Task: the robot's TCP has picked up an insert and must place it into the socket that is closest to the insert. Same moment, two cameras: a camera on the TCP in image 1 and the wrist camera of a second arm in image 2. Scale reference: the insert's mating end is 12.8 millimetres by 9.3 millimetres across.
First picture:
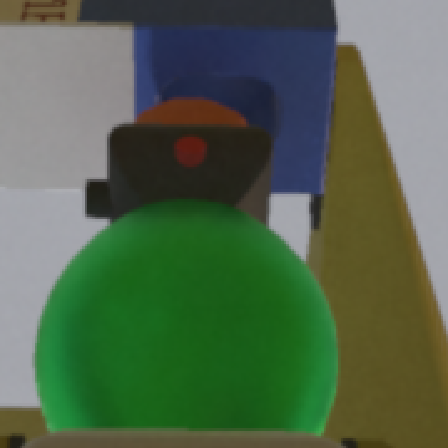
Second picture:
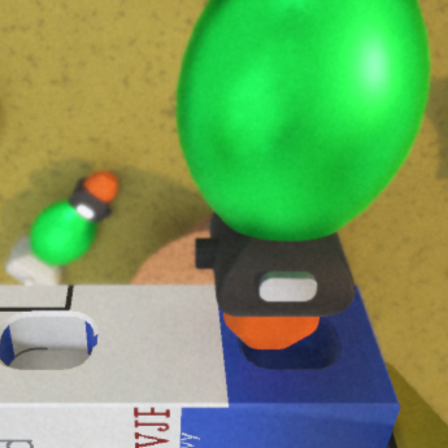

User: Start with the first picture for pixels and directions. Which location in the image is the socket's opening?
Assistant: (218,115)
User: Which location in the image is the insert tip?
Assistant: (190,116)
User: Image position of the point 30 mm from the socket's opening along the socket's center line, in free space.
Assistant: (221,293)
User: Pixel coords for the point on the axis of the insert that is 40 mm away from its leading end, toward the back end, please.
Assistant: (186,373)
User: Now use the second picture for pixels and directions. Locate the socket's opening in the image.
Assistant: (288,339)
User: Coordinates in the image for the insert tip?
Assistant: (266,335)
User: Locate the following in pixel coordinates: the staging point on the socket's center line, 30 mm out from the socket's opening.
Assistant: (318,160)
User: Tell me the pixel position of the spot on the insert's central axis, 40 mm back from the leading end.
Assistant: (302,76)
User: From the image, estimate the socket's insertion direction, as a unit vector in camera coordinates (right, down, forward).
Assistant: [0.00, 0.81, 0.58]
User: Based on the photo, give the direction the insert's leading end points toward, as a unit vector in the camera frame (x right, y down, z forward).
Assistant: [0.00, 0.81, 0.58]
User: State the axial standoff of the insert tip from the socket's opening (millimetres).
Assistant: 0.6 mm
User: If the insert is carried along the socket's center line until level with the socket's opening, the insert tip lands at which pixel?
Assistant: (266,338)
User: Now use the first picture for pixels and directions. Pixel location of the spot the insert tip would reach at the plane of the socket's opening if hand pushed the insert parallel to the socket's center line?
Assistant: (190,114)
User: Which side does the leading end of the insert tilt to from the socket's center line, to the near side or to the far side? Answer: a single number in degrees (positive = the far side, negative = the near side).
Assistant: 0
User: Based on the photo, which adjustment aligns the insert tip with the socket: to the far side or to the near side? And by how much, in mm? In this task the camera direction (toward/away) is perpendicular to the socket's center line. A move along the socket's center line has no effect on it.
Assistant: far side, 0.2 mm
